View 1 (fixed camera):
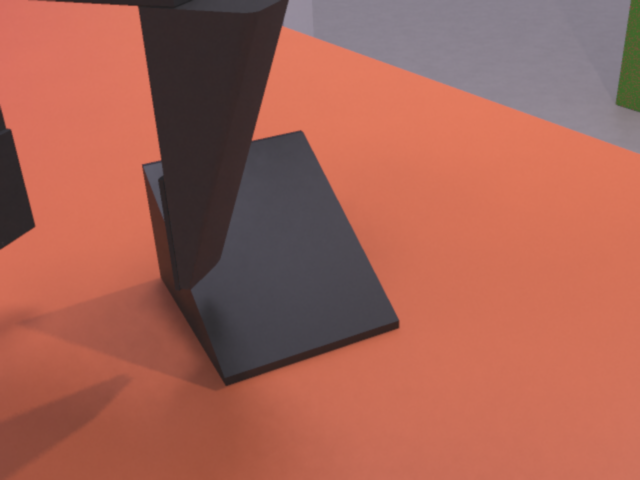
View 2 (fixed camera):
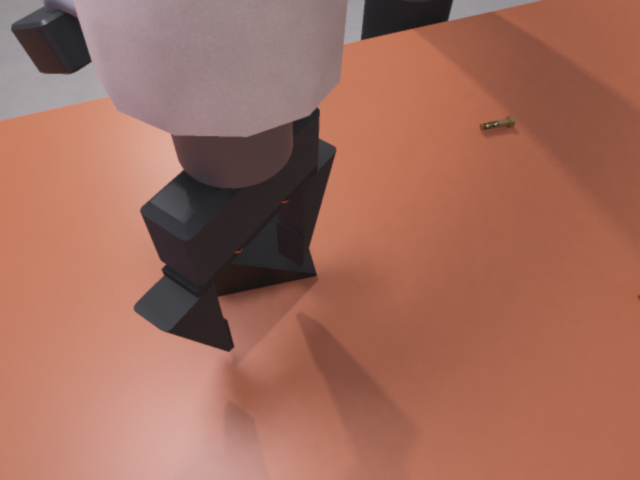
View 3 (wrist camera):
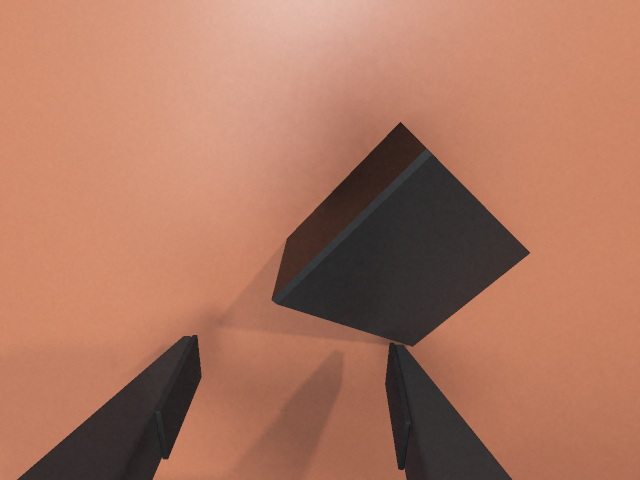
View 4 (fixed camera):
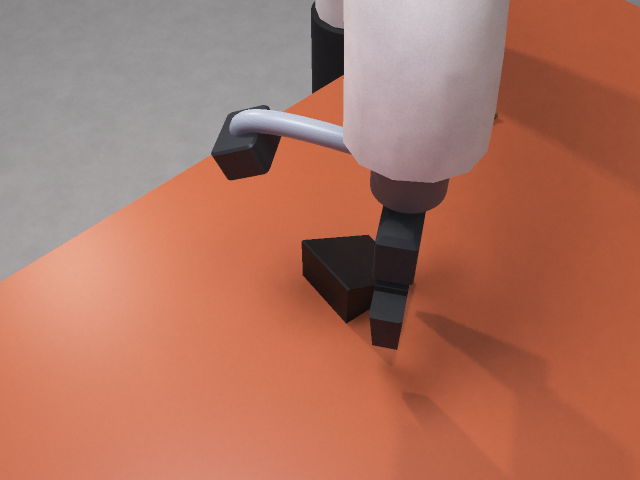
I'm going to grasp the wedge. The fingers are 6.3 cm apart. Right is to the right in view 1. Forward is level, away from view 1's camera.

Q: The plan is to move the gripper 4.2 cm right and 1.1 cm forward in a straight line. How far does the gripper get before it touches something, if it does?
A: About 3.7 cm
